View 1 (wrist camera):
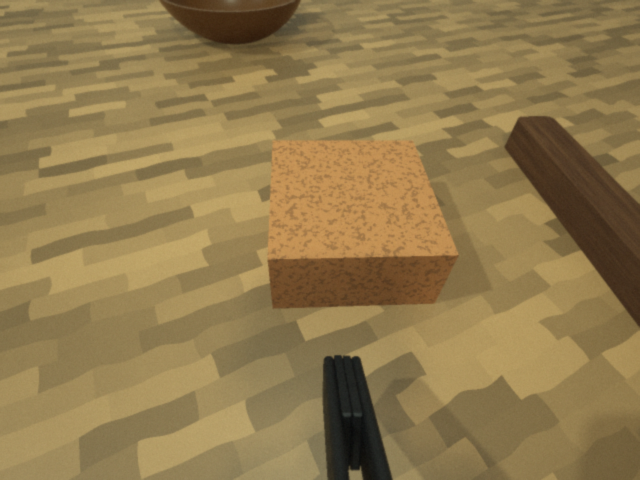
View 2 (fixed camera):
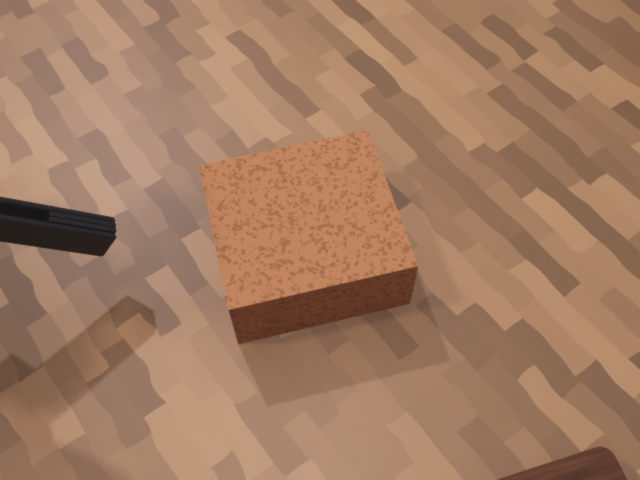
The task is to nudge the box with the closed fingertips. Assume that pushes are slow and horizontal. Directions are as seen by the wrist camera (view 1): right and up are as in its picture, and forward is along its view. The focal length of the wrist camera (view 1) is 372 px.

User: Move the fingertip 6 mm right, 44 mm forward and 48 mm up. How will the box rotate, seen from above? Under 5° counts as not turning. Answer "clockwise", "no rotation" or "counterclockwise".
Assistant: no rotation
